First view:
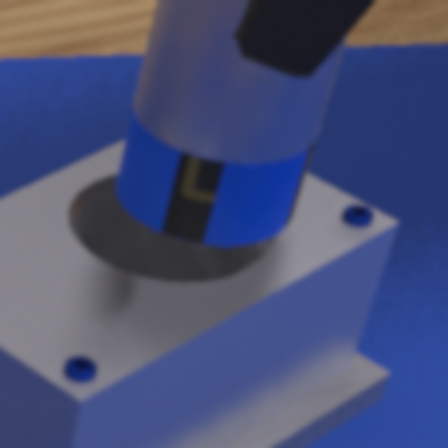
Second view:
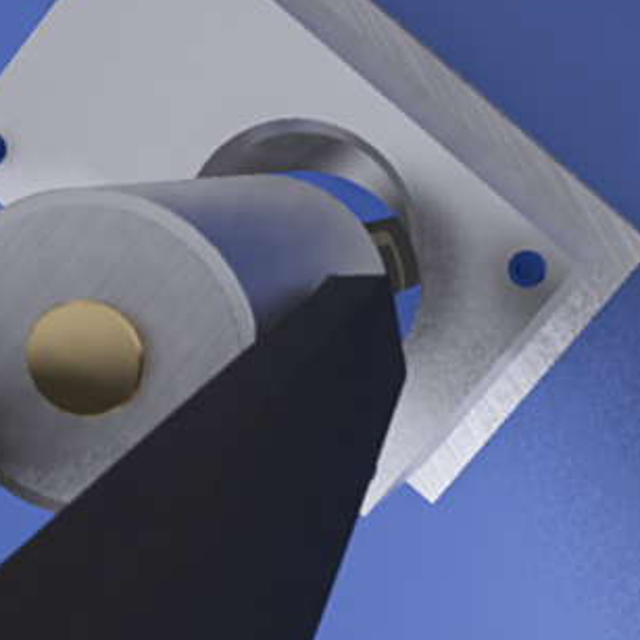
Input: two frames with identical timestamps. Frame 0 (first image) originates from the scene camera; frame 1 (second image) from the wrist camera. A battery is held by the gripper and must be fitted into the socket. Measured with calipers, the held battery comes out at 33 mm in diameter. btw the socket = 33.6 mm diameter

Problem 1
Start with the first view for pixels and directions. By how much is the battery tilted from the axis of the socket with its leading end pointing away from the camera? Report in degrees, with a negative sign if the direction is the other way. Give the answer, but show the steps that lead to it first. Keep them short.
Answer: If it were straight, the battery would be seen about 59° from end-on
It's seen about 61° from end-on
Its tail end leans 61 - 59 = 2° further from the camera, so its leading end points nearer to the camera
Final answer: -2
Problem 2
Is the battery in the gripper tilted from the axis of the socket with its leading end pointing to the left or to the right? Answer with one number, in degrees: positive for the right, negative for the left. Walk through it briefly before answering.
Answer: Leading end at (203, 199)
20 mm back along its center line: (229, 100)
If it were straight, that would be at (226, 102)
The difference has a component of 2.6 px to the right
At about 5.73 px/mm, that's 2.6 / 5.73 = 0.5 mm
Its tail end leans asin(0.5 / 20) = 1° that way, so its leading end points to the left
Final answer: -1
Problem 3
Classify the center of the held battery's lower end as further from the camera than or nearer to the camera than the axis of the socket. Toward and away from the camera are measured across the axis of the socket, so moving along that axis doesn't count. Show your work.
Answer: The first view: leading end at (203, 199), socket at (168, 224)
The second view: leading end at (311, 281), socket at (299, 242)
Let g be the gap along the axis, d the offset away from the first view's camera, and s the offset to the right in the first view
s ≈ 5.2 mm
In the first view it looks 5.5 mm out along the axis: 0.85 g + 0.53 d = 5.5
In the second view it looks -0.7 mm out along the axis: 0.38 g - 0.89 d + 0.24 s = -0.7
Solving: g = 4.0 mm, d = 3.9 mm
Final answer: Further
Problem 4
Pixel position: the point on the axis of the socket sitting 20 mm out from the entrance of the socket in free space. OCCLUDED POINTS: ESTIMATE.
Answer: (189, 128)
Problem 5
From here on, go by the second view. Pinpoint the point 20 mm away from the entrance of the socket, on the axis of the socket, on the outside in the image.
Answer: (240, 250)
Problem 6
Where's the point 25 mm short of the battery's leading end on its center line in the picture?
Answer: (242, 305)
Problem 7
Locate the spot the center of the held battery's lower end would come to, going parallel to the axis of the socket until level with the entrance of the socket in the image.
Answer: (321, 279)
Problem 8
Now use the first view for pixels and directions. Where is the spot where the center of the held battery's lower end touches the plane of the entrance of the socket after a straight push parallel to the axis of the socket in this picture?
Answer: (199, 217)
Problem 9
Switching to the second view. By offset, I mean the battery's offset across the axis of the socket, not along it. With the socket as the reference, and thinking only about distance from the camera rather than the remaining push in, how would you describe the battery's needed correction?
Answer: Further from the camera
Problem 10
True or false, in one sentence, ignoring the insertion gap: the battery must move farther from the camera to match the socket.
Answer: True, it must move farther from the camera.
